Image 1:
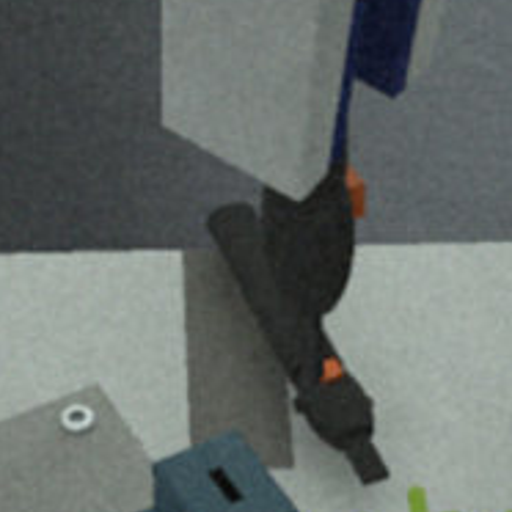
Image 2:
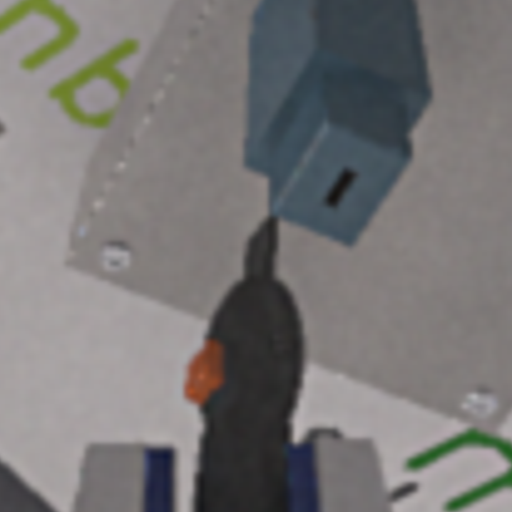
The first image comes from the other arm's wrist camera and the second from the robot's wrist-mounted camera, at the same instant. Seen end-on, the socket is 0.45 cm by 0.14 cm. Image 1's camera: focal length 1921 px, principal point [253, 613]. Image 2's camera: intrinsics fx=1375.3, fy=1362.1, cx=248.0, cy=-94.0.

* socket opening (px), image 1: [225, 485]
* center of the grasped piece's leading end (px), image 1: [309, 368]
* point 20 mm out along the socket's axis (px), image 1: [225, 330]
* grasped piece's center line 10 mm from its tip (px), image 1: [308, 279]
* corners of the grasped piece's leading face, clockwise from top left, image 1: [295, 356], [304, 353], [324, 380], [315, 383]
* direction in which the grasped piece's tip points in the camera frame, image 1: [0.03, 0.67, 0.74]
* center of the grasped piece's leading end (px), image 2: [262, 229]
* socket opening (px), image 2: [340, 188]
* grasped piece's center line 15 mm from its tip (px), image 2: [251, 363]
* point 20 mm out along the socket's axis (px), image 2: [348, 334]
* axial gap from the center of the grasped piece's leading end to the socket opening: 11.9 mm
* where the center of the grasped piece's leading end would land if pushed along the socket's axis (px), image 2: [264, 150]
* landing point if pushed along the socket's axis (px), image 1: [305, 457]
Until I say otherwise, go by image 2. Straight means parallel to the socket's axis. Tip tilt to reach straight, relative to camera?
4.7° away from the camera.
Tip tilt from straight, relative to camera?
4.7° toward the camera.
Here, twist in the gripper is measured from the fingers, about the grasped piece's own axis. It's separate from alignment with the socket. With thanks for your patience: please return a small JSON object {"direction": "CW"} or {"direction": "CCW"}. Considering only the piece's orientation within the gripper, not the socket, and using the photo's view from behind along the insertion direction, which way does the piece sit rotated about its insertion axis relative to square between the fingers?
{"direction": "CW"}
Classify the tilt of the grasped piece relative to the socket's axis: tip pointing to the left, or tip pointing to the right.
right
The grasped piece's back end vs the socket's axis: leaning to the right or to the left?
left
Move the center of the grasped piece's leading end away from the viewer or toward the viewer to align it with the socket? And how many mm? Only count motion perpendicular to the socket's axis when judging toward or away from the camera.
4.5 mm away
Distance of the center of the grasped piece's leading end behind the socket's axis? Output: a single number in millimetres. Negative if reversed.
-4.5
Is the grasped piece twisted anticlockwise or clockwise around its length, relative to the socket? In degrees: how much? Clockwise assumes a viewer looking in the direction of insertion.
4.8° clockwise
